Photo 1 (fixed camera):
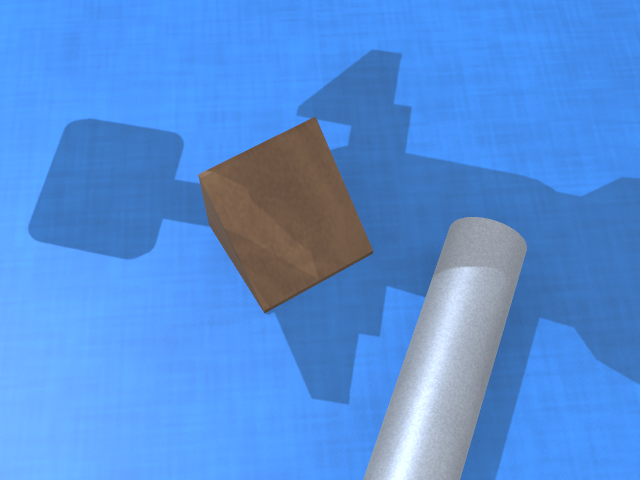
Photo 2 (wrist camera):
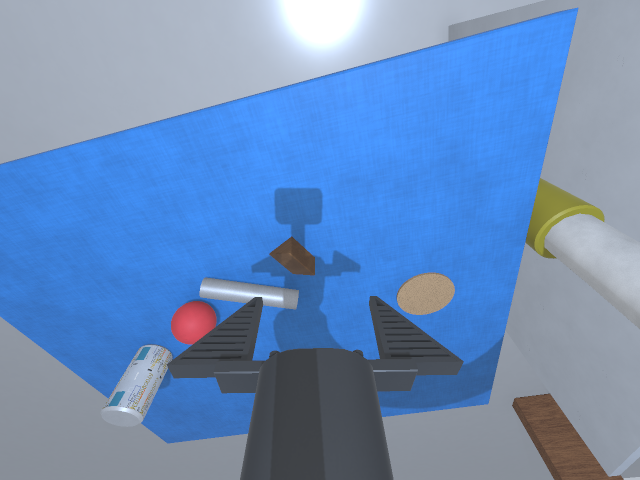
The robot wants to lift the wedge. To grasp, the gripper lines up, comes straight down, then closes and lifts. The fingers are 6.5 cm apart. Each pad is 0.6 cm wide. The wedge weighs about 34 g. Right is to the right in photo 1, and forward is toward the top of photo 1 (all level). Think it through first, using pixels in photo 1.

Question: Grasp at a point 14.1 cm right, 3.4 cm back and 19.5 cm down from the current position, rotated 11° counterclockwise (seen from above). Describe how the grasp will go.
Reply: Open fingertips: (330, 95) and (337, 228)
Their height above the table: 2.6 cm
Way in: clear.
The fingers overlap it by 0.8 cm from their tips.
They meet a corner or a slope.
That's too steep for friction to hold.
Answer: It slips out of the fingers as they lift.
